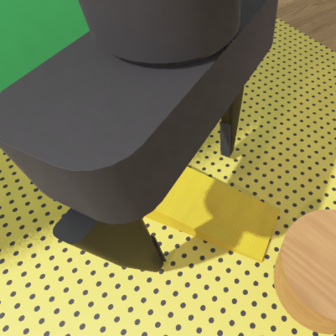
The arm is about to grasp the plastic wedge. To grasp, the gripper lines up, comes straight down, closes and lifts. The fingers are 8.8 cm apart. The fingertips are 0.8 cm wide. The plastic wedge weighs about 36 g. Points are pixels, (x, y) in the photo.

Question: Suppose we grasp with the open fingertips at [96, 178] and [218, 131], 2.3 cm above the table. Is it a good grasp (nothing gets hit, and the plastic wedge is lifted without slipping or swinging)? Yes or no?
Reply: No
